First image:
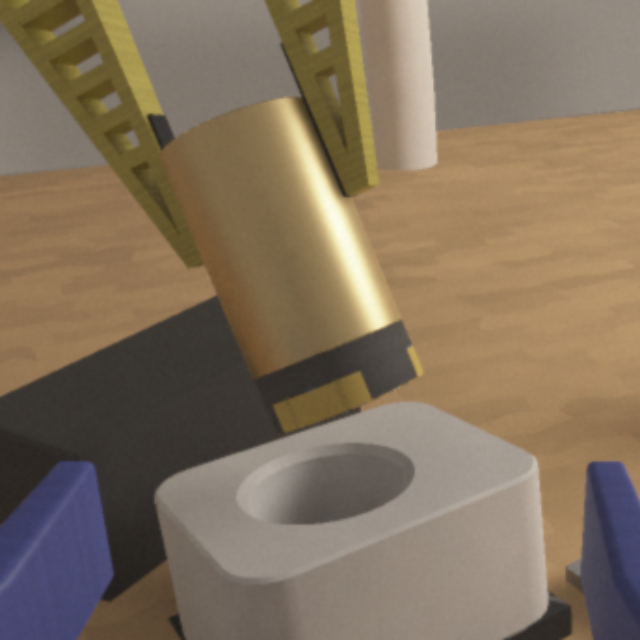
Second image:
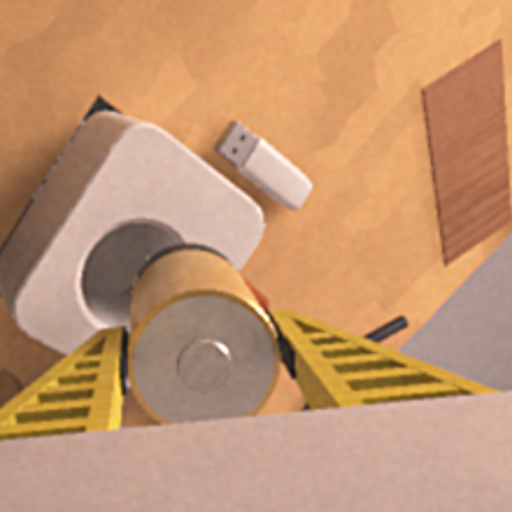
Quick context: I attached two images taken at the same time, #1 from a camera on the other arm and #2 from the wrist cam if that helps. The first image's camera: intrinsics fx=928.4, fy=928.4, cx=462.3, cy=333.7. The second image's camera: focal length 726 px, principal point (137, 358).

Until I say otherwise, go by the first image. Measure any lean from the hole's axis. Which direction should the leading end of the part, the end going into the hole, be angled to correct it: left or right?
left

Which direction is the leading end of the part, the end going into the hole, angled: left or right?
right

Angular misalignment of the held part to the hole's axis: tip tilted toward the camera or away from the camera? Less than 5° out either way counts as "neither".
Toward

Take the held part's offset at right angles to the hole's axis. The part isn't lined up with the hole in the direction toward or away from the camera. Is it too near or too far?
Too near

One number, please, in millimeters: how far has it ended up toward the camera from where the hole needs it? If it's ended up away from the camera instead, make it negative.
+5.3 mm

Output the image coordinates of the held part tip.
(351, 403)

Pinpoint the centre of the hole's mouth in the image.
(326, 480)

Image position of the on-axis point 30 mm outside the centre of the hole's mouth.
(307, 351)

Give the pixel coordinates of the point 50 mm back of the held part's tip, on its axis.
(257, 179)

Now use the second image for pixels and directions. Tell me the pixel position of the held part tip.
(187, 299)

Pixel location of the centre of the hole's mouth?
(136, 279)

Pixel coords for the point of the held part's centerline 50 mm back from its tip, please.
(200, 349)

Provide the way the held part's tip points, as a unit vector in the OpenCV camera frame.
[0.01, -0.31, 0.95]

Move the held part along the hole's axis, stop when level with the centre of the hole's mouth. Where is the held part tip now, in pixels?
(163, 279)

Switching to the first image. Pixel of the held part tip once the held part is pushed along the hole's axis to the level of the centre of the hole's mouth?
(362, 485)

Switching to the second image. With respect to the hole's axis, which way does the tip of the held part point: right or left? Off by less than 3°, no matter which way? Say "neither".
Right

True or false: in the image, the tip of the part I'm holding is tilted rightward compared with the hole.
True

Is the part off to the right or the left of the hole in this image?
The right

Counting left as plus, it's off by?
-9.1 mm
